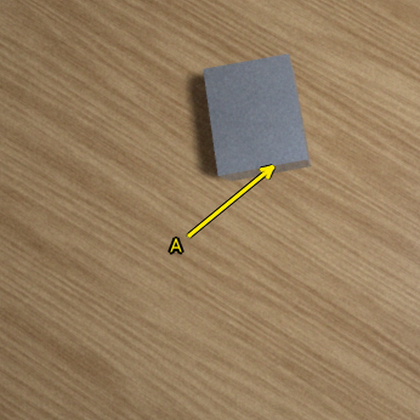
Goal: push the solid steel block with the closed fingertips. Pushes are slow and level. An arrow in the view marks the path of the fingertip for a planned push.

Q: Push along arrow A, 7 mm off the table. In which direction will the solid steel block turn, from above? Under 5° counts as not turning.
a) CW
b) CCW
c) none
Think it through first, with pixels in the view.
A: The push goes from (189, 235) to (272, 167).
In the view, it goes mostly right.
The center of mass is at (259, 119).
The push's line passes below the center of mass.
Pushing right, below the center of mass, turns it counterclockwise.
Answer: b
